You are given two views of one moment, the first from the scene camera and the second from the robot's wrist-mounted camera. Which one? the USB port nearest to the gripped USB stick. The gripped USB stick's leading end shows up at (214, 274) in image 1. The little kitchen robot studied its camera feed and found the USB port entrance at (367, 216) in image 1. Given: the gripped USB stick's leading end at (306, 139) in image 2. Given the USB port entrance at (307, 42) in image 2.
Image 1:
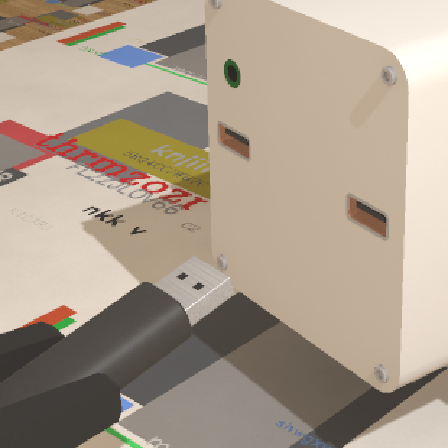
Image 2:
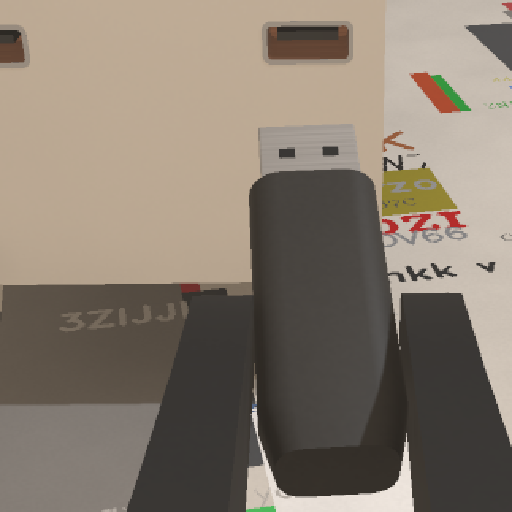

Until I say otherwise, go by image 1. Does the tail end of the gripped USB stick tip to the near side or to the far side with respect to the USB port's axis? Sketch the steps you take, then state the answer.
If it were straight, the gripped USB stick would be seen about 62° from end-on
It's seen about 68° from end-on
Its tail end leans 68 - 62 = 6° to the far side, so its tip points to the near side
=> Far side
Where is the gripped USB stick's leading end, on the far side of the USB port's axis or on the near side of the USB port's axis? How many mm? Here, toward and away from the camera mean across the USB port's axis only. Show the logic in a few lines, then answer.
Image 1: tip at (214, 274), USB port at (367, 216)
Image 2: tip at (306, 139), USB port at (307, 42)
Let g be the gap along the axis, d the offset away from image 1's camera, and s the offset downward in image 1
s ≈ 0.0 mm
In image 1 it looks 32.8 mm out along the axis: 0.81 g + 0.58 d = 32.8
In image 2 it looks 0.2 mm across the axis (right is positive): -0.79 d + 0.61 s = 0.2
Solving: g = 40.7 mm, d = -0.3 mm
=> 0.3 mm to the near side
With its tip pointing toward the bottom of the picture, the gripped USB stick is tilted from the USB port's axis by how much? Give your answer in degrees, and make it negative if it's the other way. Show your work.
Tip at (214, 274)
30 mm back along its center line: (95, 361)
If it were straight, that would be at (82, 323)
The difference has a component of 39.9 px toward the bottom of the picture
At about 5.35 px/mm, that's 39.9 / 5.35 = 7.5 mm
Its tail end leans asin(7.5 / 30) = 14° that way, so its tip points toward the top of the picture
=> -14
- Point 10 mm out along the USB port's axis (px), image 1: (331, 229)
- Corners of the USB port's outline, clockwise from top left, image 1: (348, 195), (386, 216), (386, 238), (348, 216)
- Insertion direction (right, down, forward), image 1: [0.79, -0.22, 0.57]
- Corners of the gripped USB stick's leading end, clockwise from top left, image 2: (258, 126), (353, 122), (353, 151), (259, 155)
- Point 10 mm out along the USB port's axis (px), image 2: (307, 63)
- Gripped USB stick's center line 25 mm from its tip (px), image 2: (319, 274)
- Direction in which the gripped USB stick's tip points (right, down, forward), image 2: [-0.07, -0.75, 0.66]
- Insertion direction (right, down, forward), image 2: [0.00, -0.55, 0.83]
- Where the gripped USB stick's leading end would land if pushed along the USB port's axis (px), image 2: (308, 42)
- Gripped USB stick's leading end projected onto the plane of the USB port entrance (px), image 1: (367, 216)
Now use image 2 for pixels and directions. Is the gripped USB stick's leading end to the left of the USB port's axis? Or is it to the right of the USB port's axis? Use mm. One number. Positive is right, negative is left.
0.2
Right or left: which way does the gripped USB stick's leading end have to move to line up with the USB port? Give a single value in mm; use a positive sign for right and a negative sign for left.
-0.2
